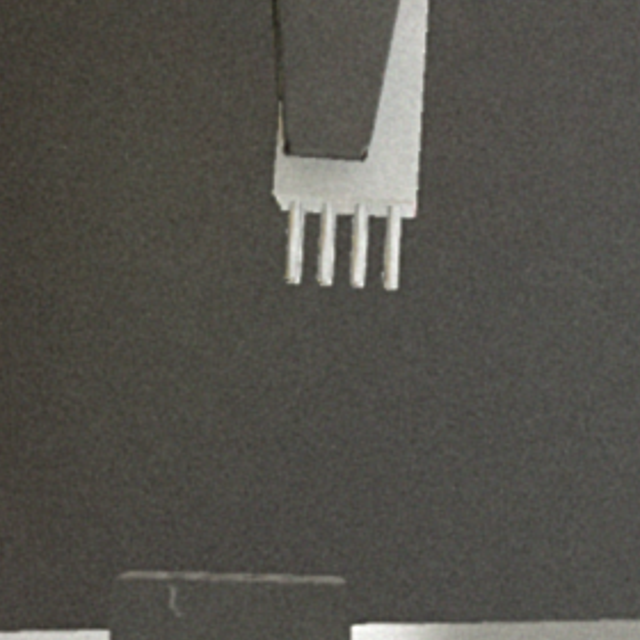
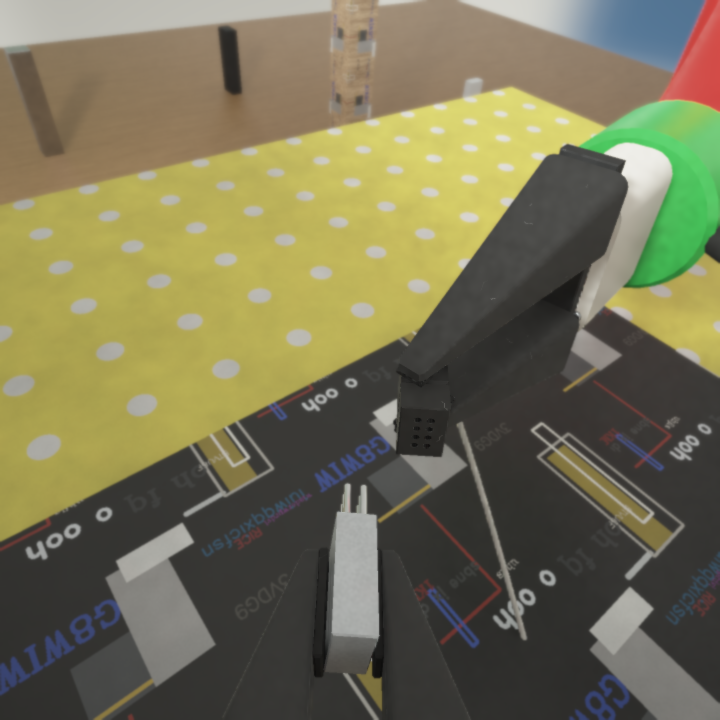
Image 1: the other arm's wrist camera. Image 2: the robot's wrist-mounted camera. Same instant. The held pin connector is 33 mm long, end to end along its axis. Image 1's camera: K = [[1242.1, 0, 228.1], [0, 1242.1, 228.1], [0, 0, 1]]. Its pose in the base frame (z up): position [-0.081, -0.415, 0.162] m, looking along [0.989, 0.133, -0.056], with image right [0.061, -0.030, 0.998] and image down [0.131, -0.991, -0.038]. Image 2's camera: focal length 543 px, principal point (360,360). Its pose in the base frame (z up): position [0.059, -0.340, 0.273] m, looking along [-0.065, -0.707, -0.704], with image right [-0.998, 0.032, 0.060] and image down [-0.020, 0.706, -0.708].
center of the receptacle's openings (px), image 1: (232,576)
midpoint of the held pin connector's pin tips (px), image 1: (340,282)
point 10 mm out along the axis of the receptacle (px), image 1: (235,462)
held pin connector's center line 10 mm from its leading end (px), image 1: (346,191)
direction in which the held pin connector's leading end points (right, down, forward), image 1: [-0.08, 0.98, -0.17]
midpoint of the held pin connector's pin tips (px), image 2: (352,501)
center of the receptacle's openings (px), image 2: (422,433)
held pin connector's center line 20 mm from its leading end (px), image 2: (351,586)
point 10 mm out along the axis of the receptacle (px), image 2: (423,463)
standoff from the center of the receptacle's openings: 30.0 mm
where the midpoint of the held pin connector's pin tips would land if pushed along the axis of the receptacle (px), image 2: (361,403)
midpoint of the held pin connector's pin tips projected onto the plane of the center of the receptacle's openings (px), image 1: (339,572)

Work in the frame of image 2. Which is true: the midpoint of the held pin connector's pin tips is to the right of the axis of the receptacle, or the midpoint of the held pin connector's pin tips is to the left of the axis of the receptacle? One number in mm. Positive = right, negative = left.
-16.6

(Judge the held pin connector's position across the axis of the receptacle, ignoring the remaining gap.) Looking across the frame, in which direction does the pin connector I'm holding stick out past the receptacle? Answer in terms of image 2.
To the left.

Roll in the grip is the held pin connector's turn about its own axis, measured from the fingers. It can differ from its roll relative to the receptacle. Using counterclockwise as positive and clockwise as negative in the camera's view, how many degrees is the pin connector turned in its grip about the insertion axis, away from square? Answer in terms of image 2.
-6.5°

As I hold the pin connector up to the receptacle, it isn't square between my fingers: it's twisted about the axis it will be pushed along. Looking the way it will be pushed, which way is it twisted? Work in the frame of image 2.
Clockwise

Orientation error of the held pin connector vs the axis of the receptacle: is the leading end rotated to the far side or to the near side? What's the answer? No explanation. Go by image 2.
far side

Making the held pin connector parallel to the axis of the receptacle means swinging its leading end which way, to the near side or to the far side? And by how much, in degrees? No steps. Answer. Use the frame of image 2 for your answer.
3.2 degrees to the near side

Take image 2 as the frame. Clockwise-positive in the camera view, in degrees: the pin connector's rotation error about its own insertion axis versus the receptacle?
6.5°

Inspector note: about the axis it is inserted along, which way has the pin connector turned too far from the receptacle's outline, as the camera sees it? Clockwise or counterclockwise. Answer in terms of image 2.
clockwise

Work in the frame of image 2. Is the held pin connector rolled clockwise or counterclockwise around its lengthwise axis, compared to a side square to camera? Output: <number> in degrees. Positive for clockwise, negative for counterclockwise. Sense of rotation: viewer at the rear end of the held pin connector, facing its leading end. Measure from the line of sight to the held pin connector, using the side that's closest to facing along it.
6.7

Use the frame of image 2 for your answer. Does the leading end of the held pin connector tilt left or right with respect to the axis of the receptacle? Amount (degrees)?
3.6 degrees left

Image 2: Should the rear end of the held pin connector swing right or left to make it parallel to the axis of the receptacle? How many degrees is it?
3.6 degrees left

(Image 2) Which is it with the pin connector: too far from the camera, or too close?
Too close to the camera, 11.2 mm.

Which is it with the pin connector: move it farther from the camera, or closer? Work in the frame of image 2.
Move it farther from the camera, 11.2 mm.

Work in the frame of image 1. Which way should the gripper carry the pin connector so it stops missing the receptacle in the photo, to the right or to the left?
It should carry it to the left.

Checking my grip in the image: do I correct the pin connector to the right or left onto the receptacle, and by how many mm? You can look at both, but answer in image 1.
Left, 10.0 mm

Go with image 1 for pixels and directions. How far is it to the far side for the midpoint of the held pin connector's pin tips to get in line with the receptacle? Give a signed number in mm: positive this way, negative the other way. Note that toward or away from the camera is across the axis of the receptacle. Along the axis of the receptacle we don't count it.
-17.4

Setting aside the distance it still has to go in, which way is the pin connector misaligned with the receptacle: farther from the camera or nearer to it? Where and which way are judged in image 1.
Farther
